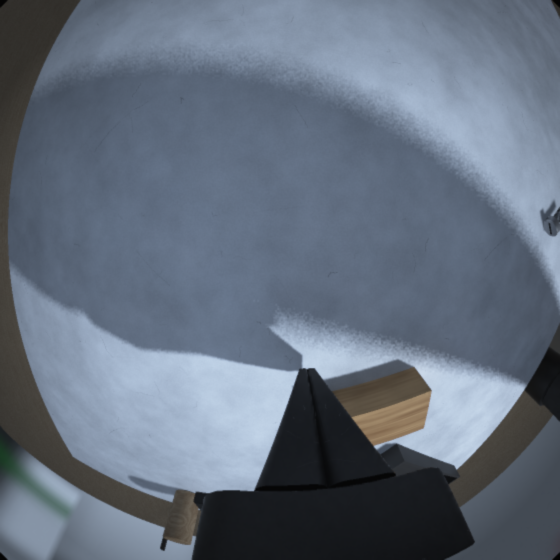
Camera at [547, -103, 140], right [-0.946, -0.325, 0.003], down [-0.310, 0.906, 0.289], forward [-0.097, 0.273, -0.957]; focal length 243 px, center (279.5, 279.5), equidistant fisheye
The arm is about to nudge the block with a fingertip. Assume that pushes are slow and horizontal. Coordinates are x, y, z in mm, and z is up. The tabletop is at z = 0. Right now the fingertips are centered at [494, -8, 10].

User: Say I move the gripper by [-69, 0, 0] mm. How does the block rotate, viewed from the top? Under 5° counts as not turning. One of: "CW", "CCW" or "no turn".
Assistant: CW
